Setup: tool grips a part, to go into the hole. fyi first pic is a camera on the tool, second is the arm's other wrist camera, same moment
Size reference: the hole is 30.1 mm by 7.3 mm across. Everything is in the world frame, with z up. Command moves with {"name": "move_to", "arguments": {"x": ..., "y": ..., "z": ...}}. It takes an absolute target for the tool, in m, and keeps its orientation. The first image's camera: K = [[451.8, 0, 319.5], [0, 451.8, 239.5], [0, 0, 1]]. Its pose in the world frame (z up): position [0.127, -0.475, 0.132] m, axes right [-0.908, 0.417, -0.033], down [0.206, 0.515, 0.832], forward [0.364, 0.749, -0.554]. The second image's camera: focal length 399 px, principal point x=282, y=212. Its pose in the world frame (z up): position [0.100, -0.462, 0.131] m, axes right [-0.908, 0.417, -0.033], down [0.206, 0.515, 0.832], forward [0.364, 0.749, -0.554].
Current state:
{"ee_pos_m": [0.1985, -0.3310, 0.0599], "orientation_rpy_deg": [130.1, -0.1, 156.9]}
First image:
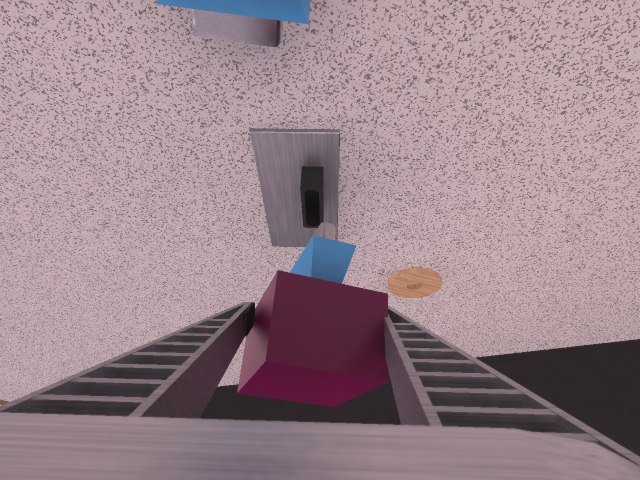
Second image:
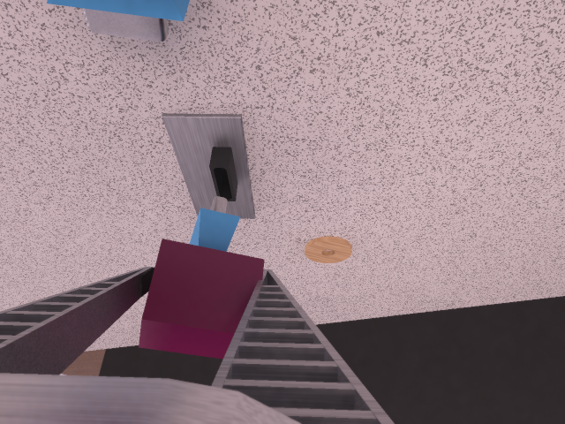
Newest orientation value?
[130.1, -0.1, 156.9]

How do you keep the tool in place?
{"name": "move_to", "arguments": {"x": 0.1985, "y": -0.3310, "z": 0.0599}}

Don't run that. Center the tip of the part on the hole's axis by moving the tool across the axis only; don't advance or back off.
{"name": "move_to", "arguments": {"x": 0.2143, "y": -0.3071, "z": 0.0599}}
